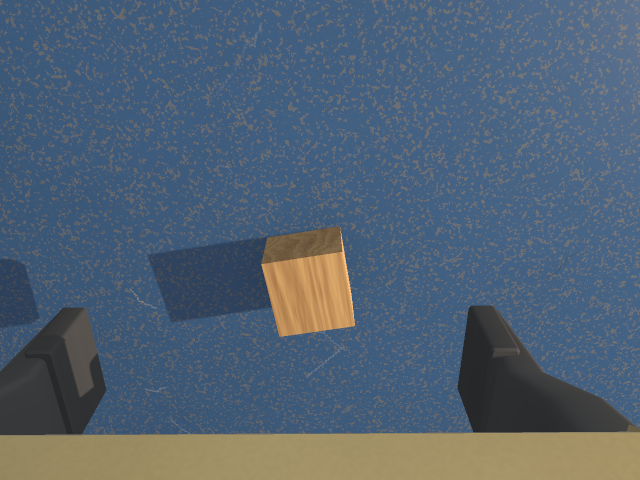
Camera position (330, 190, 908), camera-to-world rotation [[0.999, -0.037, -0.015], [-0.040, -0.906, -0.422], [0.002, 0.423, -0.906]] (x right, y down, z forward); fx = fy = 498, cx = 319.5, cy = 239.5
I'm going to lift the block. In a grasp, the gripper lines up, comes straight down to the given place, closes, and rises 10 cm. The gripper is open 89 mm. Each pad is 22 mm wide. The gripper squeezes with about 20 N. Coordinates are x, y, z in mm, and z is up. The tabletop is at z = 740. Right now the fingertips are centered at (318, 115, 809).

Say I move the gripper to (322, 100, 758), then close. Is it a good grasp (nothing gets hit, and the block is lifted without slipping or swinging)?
Yes

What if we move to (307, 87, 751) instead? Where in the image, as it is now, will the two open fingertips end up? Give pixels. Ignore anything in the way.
(150, 314) and (388, 312)

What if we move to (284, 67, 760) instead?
(91, 375) and (327, 374)

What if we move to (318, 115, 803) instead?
(106, 336) and (456, 334)
